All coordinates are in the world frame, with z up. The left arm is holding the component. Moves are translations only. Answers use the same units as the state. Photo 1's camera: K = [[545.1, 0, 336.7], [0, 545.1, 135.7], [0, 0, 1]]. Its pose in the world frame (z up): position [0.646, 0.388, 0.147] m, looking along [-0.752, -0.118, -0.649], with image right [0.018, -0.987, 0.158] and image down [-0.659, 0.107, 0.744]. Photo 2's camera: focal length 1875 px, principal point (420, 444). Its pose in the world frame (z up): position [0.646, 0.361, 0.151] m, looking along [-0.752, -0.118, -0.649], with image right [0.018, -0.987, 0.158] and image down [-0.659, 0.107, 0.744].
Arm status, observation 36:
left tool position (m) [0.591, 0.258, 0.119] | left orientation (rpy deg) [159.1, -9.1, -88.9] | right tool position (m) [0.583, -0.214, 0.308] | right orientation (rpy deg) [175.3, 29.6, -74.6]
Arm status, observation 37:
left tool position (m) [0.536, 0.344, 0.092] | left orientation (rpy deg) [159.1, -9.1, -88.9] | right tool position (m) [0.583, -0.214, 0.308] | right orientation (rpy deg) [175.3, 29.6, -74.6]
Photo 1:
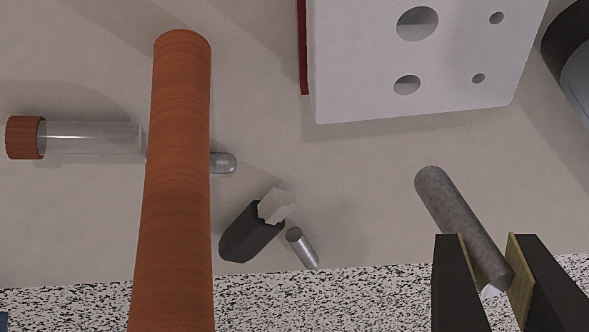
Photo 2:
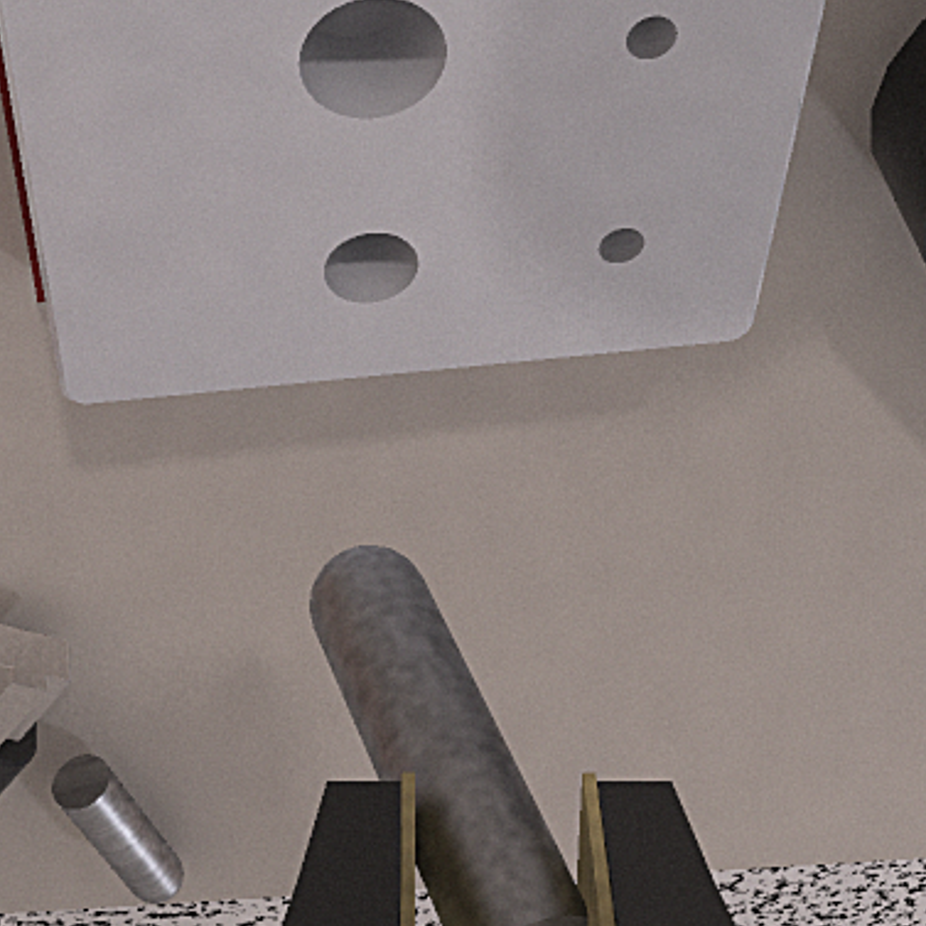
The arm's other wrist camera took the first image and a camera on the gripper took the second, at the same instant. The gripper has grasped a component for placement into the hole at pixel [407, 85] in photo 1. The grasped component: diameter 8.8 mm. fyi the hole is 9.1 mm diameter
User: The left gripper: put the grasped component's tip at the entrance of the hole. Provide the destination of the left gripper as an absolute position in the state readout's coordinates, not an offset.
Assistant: [0.524, 0.336, 0.049]
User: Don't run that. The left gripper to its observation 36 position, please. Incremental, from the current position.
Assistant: [0.055, -0.086, 0.027]
